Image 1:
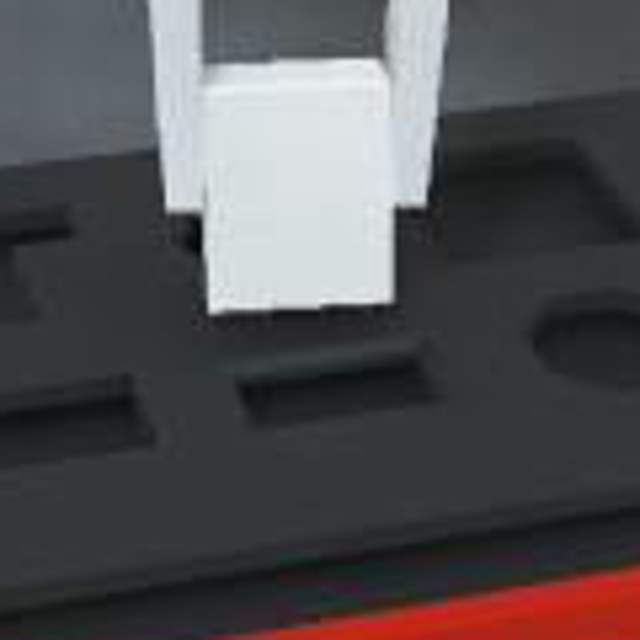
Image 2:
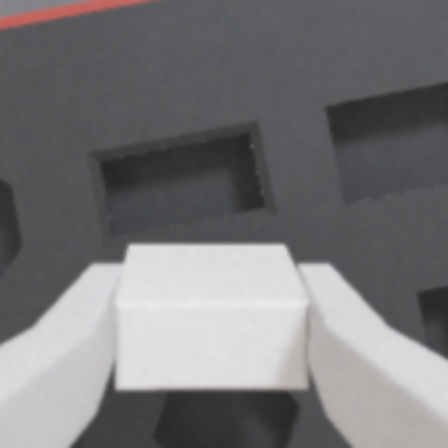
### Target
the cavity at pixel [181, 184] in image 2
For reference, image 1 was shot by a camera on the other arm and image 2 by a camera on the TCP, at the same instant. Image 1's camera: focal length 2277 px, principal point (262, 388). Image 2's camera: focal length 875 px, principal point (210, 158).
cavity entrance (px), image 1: (338, 380)
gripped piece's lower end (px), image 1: (296, 295)
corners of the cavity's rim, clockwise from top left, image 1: (230, 367), (415, 340), (447, 393), (256, 421)
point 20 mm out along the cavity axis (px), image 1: (343, 238)
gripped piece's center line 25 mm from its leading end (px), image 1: (292, 103)
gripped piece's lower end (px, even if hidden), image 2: (206, 278)
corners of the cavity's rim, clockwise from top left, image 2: (97, 161), (250, 131), (265, 208), (112, 237)
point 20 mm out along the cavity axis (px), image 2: (177, 181)
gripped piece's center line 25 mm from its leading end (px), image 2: (211, 335)
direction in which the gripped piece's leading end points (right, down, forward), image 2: [-0.03, -0.14, 0.99]
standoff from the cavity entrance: 3.6 mm
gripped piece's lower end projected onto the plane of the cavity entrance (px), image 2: (206, 276)
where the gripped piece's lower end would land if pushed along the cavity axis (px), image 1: (295, 319)

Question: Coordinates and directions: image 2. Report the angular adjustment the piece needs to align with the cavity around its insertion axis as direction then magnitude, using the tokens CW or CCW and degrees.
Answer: CCW 11

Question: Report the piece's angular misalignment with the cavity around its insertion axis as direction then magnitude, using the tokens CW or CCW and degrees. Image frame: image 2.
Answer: CW 11

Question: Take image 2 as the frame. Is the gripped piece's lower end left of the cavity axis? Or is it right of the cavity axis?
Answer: right

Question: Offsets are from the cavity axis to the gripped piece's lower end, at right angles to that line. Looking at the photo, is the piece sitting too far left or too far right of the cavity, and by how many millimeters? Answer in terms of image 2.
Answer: Too far right, 3.9 mm

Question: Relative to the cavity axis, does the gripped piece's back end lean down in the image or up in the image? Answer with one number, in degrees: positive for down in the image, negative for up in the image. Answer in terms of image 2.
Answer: 11

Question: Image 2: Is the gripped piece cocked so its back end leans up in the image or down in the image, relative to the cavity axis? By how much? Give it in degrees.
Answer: down, 11°

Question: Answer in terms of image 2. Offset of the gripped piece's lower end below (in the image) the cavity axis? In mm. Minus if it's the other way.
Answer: 14.2

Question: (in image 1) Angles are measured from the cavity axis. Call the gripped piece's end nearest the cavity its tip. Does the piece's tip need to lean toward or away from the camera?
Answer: It needs to lean away from the camera.

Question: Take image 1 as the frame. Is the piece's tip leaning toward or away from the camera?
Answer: It's leaning toward the camera.
